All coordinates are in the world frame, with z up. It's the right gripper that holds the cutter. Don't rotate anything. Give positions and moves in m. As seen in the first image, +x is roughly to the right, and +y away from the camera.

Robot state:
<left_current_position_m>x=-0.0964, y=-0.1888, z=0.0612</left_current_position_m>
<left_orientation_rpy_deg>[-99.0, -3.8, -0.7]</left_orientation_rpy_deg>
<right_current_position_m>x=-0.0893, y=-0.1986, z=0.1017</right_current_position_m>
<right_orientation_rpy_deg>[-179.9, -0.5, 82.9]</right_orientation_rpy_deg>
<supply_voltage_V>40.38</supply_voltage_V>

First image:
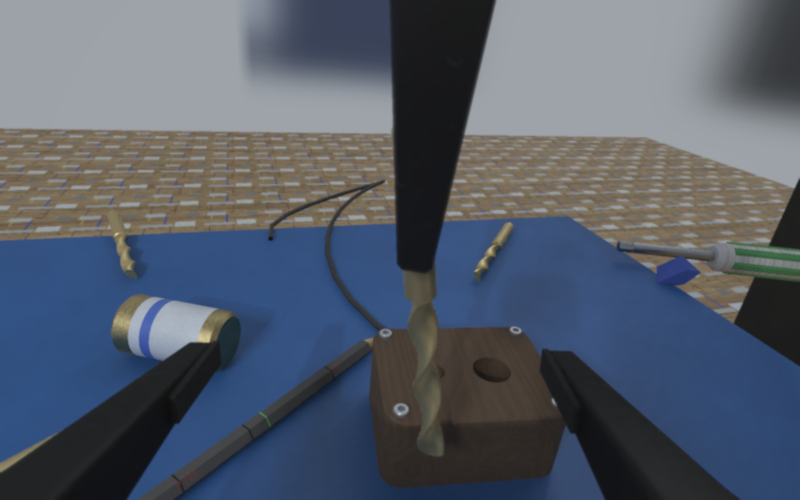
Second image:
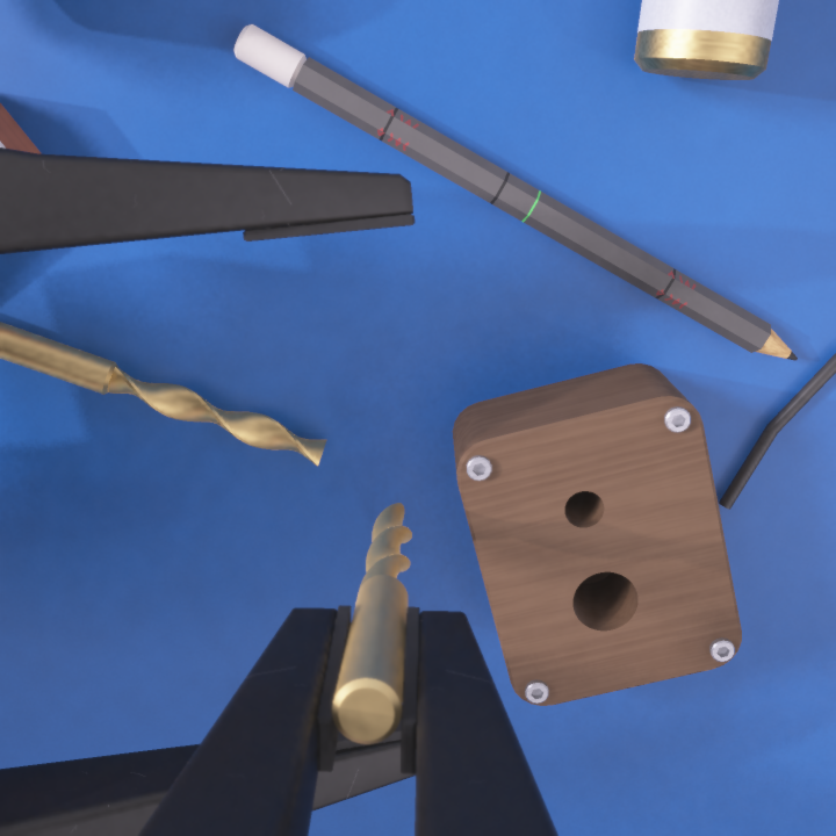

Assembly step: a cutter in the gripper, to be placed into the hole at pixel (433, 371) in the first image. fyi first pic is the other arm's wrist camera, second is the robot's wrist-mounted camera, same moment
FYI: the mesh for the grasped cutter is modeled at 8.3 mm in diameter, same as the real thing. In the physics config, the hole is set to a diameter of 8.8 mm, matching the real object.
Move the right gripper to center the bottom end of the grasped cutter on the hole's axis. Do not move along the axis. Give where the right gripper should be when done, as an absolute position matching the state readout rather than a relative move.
x=-0.0856, y=-0.1568, z=0.1017
